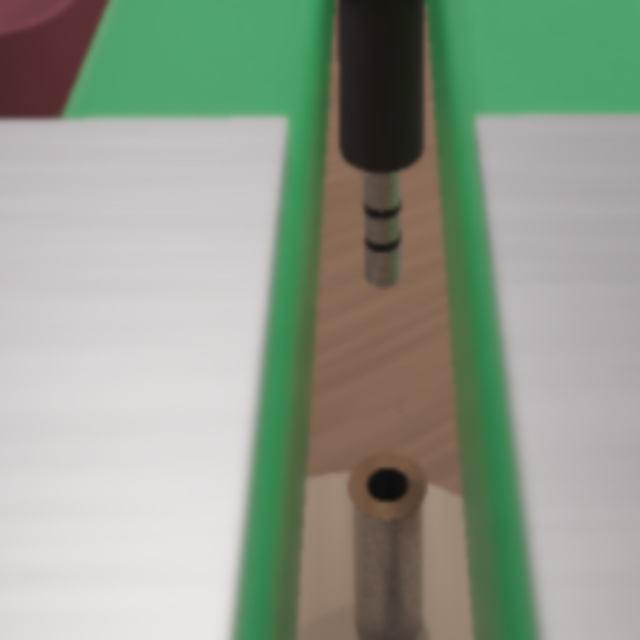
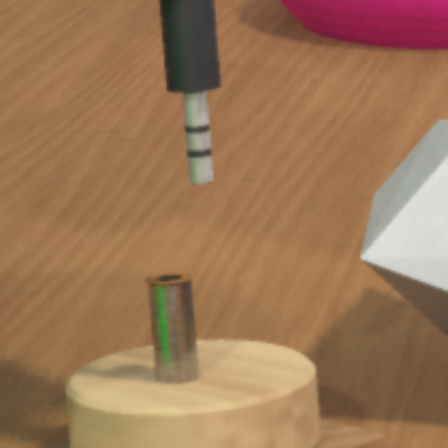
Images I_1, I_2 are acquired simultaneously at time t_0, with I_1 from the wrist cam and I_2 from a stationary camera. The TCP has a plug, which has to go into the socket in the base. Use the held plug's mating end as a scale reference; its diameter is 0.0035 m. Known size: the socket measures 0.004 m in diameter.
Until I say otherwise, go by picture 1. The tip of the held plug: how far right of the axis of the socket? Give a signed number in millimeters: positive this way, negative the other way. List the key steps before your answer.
Tip at [382, 279], socket at [387, 485]
Gap along the axis ≈ 14.9 mm
Pushed straight in, it lands at [383, 412]
Its miss has a component of 3.4 px left
Scale that way ≈ 10.59 px/mm
Offset = 3.4 / 10.59 = 0.3 mm
Answer: -0.3
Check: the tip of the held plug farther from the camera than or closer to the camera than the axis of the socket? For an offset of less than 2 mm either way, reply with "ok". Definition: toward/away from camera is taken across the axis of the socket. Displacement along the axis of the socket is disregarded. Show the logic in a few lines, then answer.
Picture 1: tip at [382, 279], socket at [387, 485]
Picture 2: tip at [201, 183], socket at [169, 278]
Let g be the gap along the axis, d the offset away from picture 1's camera, and s the offset to the right in picture 1
s ≈ -0.3 mm
In picture 1 it looks 16.6 mm out along the axis: 0.71 g + 0.7 d = 16.6
In picture 2 it looks 13.0 mm out along the axis: 0.97 g - 0.18 d - 0.15 s = 13.0
Solving: g = 14.9 mm, d = 8.6 mm
Answer: farther
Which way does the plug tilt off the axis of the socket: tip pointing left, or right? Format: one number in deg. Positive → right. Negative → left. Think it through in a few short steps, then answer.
Tip at [382, 279]
20 mm back along its center line: [381, 89]
If it were straight, that would be at [381, 89]
The difference has a component of 0.3 px left
At about 10.89 px/mm, that's 0.3 / 10.89 = 0.0 mm
Its tail end leans asin(0.0 / 20) = 0° that way
Answer: 0
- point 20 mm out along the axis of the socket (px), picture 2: [158, 144]
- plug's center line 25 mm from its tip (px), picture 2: [187, 12]
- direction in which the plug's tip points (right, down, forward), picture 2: [0.08, 0.99, 0.07]
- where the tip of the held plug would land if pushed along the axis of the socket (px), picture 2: [210, 285]
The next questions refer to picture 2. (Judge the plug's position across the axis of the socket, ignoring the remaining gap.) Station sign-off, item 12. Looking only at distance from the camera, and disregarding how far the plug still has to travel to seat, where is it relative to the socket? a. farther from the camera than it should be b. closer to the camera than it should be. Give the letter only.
b
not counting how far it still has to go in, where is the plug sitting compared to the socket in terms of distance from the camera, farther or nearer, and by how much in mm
nearer, 6.2 mm
